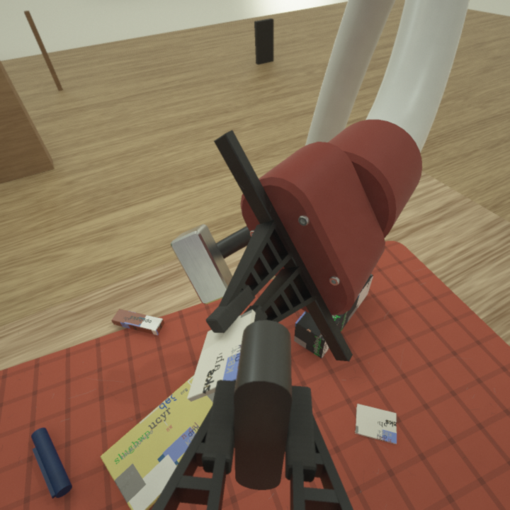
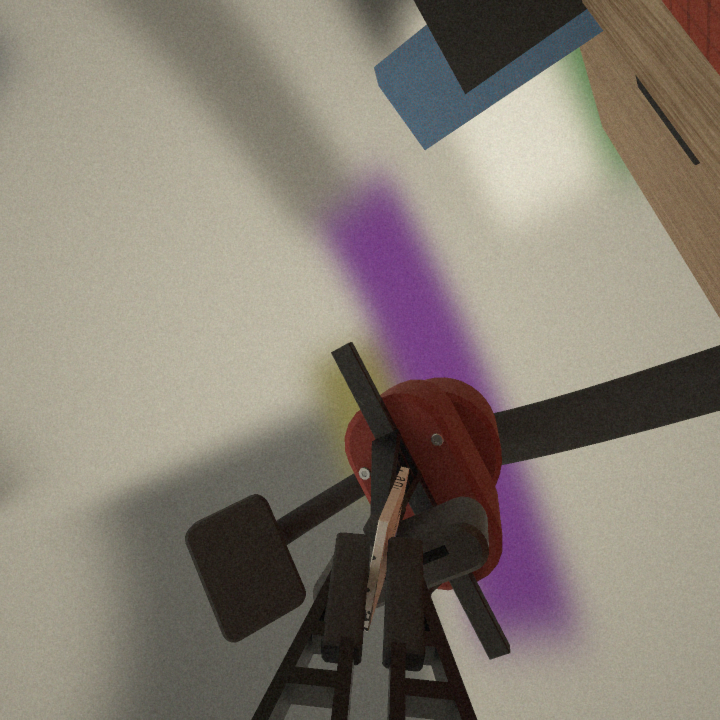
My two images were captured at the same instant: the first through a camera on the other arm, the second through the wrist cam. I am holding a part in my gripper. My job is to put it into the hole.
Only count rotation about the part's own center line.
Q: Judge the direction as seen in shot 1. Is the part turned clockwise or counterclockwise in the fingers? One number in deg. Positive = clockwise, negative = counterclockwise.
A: -6.8
